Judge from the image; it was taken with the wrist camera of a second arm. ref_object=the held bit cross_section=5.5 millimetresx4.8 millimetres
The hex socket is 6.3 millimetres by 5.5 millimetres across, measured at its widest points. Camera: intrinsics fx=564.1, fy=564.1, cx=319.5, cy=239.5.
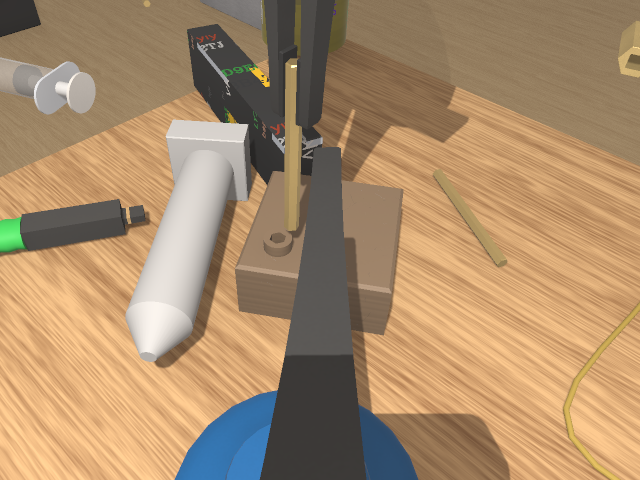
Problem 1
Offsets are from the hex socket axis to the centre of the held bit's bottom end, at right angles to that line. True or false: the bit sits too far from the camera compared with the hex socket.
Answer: True

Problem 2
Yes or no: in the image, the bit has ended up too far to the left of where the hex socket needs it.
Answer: No

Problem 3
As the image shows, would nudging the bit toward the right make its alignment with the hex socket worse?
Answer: Yes

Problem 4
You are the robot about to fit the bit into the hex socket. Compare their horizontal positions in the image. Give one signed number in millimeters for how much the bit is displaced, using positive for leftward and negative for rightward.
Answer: -5.2 mm

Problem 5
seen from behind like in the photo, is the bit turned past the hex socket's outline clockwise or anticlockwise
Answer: clockwise

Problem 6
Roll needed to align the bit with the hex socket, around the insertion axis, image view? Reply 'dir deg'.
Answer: ccw 12

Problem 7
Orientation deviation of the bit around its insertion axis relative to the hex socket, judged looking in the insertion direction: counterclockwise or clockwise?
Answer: clockwise
